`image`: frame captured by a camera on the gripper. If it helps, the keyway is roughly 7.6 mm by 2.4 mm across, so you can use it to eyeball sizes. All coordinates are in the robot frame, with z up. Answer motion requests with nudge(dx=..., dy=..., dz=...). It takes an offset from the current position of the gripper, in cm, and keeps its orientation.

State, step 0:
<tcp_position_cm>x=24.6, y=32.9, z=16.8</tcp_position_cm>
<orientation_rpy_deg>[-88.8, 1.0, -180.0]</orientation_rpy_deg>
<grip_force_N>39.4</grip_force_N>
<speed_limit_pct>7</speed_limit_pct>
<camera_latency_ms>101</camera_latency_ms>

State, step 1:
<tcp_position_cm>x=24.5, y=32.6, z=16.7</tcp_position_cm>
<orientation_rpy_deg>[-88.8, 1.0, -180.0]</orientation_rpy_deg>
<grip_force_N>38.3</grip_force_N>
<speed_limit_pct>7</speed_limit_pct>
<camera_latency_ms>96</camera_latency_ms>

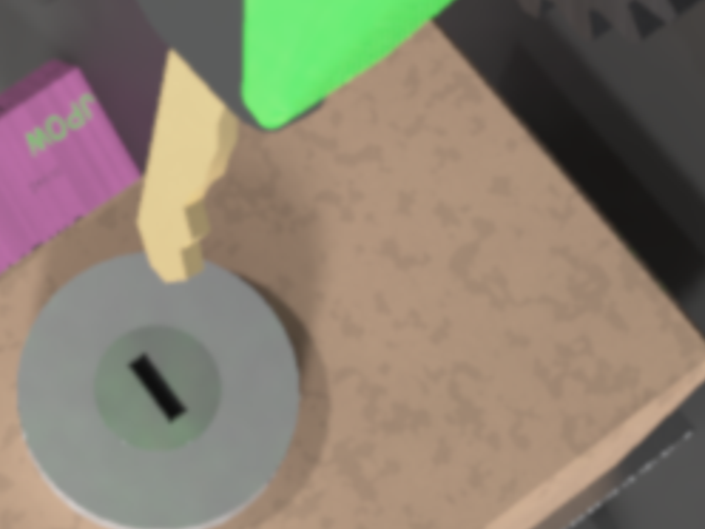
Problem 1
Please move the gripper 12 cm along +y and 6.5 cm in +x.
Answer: nudge(dx=6.5, dy=12.0, dz=0.0)
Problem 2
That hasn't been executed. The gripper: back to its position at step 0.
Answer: nudge(dx=0.1, dy=0.3, dz=0.1)
